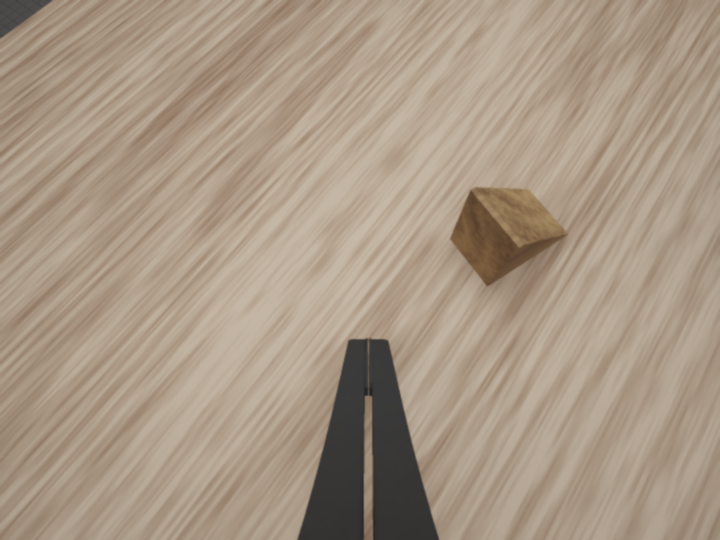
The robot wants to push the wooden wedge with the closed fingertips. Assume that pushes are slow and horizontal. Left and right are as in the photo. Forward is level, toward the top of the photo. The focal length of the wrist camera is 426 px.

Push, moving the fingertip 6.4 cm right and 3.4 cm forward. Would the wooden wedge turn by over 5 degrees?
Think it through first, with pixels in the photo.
The push goes from (368, 342) to (524, 259).
In the photo, it goes mostly right.
The center of mass is at (506, 230). Projected to the push's height, it's at (501, 237).
The push's line passes below the center of mass.
Pushing right, below the center of mass, turns it counterclockwise.
Answer: Yes

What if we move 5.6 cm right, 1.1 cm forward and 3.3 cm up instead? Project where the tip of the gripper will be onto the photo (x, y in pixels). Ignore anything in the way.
(542, 286)

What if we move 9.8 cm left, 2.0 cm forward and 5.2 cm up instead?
(31, 241)

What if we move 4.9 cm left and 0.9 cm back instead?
(238, 365)

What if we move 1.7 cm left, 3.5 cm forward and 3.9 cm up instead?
(317, 212)

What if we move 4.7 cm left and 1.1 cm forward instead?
(249, 315)

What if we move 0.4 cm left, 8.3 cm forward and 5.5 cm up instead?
(354, 64)

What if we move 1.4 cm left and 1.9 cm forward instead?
(333, 295)
